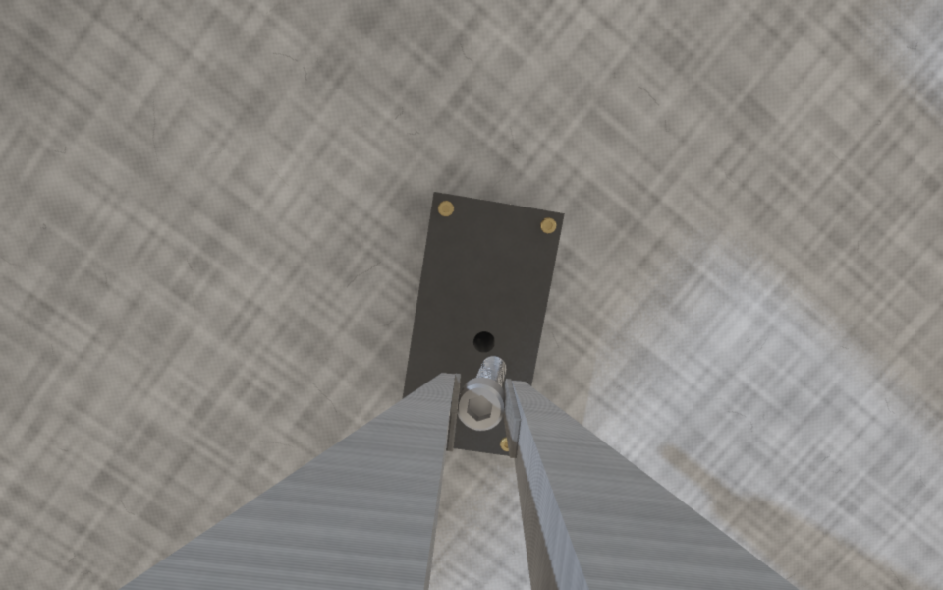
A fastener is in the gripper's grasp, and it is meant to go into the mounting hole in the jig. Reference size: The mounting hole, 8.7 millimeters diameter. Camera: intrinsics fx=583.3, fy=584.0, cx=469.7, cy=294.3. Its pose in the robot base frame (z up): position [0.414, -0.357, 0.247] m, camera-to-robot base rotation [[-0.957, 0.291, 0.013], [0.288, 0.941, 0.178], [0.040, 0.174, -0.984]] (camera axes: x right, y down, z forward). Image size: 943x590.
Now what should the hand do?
Tilt the fastener's tail end 10° to the right, pivoting on its leading end. Move the fastener 3 mm toward the bottom of the picture. Then push it straight in.
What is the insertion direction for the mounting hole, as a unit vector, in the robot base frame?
[0.00, 0.00, -1.00]
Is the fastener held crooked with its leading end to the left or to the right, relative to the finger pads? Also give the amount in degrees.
7° right
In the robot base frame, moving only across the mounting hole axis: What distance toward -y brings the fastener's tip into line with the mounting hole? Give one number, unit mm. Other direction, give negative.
-3
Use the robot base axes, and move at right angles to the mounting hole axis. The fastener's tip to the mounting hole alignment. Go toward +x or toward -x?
+x
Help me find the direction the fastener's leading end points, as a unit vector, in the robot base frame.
[-0.16, 0.07, -0.98]
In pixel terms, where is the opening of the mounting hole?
(484, 342)
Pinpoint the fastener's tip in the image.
(493, 367)
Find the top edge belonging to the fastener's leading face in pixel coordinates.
(494, 356)
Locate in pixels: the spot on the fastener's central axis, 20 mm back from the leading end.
(487, 386)
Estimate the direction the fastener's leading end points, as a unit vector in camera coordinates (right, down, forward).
[0.14, -0.15, 0.98]
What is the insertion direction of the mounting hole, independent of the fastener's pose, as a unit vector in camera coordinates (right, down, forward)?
[-0.04, -0.17, 0.98]
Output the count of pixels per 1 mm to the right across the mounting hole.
2.5
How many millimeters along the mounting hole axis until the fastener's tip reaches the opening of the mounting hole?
45 mm
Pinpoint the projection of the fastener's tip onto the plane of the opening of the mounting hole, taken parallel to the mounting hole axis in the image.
(484, 333)
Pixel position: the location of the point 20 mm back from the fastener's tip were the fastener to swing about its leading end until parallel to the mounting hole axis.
(499, 388)
